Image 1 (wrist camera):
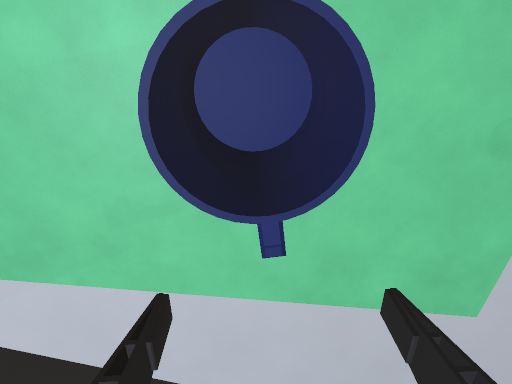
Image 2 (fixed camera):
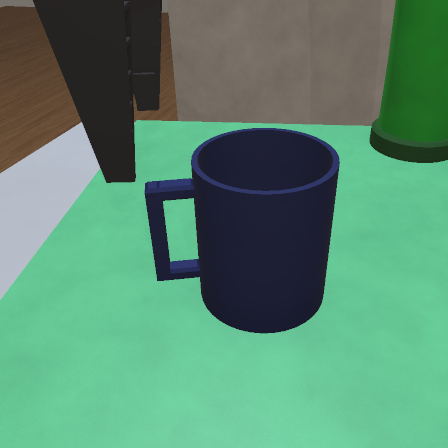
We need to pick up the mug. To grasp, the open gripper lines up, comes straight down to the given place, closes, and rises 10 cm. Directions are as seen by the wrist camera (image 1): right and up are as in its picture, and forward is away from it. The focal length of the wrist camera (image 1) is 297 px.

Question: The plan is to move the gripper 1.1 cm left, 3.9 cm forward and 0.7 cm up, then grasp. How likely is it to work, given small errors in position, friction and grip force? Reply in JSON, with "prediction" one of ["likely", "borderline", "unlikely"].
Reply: {"prediction": "unlikely"}

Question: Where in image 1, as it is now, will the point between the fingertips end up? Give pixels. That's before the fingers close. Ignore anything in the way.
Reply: [252, 262]

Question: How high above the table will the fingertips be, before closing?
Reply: 7.6 cm

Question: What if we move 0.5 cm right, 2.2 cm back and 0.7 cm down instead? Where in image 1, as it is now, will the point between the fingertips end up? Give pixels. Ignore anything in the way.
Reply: [295, 351]

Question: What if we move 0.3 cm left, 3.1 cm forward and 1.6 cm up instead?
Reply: [266, 249]

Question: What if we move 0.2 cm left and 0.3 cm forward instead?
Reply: [271, 300]

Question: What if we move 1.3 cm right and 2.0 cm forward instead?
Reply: [302, 287]

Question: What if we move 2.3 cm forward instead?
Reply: [273, 285]

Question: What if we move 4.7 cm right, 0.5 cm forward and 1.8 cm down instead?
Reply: [388, 343]

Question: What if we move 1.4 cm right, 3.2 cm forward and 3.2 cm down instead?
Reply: [300, 341]
